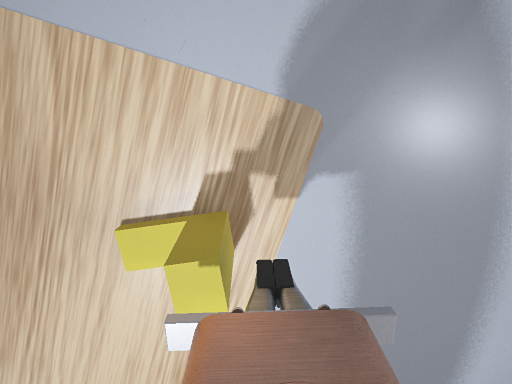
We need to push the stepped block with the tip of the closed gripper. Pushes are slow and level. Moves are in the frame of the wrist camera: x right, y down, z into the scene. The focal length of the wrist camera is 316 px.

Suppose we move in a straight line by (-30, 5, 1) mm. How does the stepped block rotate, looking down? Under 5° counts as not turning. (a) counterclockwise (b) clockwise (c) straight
c

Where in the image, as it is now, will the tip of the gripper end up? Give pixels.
(218, 276)

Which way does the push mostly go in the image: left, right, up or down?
left

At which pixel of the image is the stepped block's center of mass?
(194, 253)

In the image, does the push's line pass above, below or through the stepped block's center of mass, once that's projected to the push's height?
Through it

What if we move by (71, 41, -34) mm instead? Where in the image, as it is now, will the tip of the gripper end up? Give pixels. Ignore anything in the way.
(436, 379)
